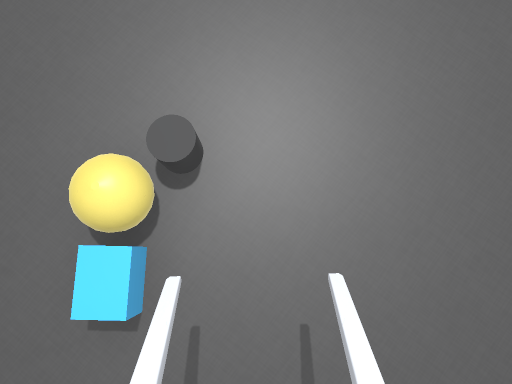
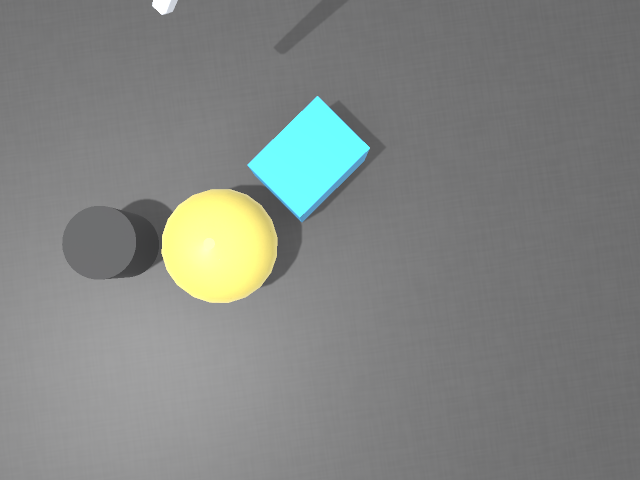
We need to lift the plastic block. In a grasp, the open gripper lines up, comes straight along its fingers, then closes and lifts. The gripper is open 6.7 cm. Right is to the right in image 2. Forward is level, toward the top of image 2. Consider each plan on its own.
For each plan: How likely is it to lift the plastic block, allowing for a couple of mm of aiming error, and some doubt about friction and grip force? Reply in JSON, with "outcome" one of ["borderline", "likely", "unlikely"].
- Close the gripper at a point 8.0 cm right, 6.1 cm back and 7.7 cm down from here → {"outcome": "likely"}
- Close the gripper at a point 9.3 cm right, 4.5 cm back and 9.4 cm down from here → {"outcome": "borderline"}
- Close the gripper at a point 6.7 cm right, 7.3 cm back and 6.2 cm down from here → {"outcome": "unlikely"}
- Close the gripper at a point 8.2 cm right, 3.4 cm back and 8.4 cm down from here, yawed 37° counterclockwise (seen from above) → {"outcome": "unlikely"}
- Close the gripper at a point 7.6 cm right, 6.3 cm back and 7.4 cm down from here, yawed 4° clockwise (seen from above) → {"outcome": "likely"}
